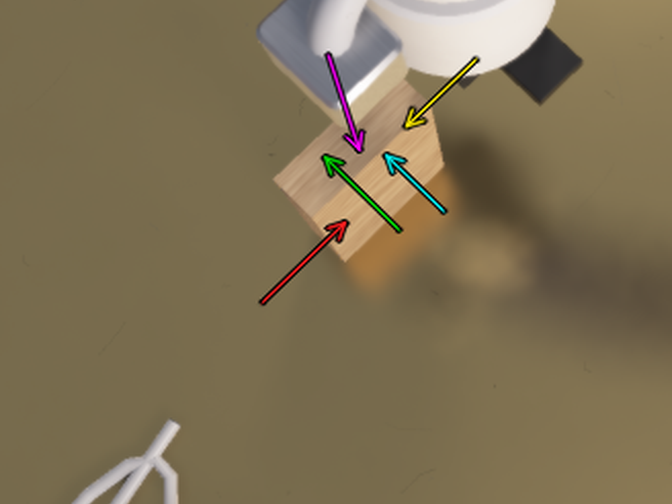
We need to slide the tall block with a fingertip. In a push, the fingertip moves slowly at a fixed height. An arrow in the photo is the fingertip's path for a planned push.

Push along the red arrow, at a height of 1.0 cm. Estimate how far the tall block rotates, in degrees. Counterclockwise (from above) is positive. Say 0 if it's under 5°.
0
